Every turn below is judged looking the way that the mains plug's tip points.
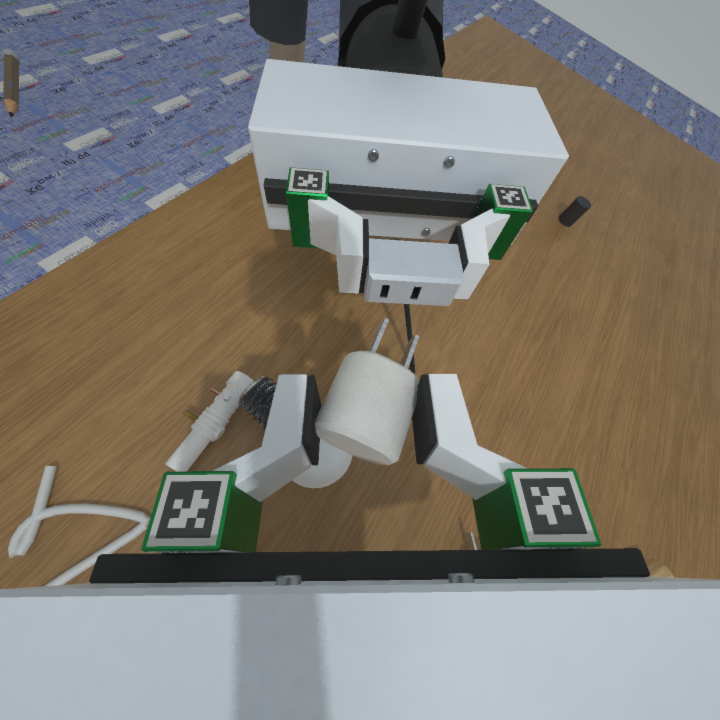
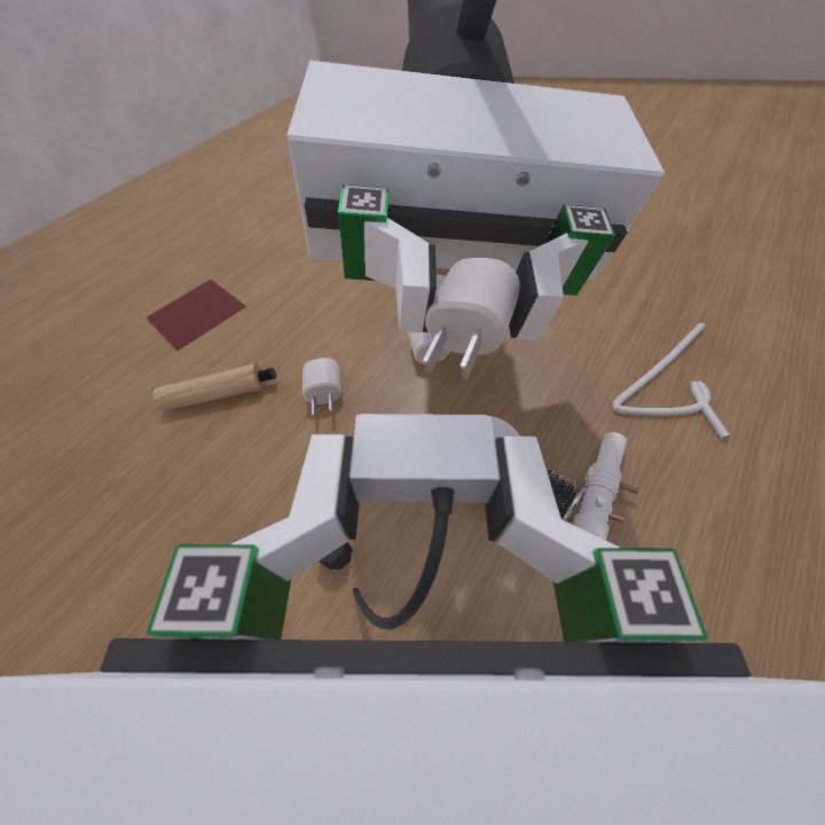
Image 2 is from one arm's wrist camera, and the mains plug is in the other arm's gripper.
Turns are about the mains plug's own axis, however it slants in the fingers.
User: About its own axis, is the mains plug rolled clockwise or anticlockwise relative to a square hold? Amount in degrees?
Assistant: clockwise, 18.5 degrees

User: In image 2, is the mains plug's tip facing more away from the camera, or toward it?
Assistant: toward

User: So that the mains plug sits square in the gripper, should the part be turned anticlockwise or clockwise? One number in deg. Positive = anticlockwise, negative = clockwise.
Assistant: +18.5
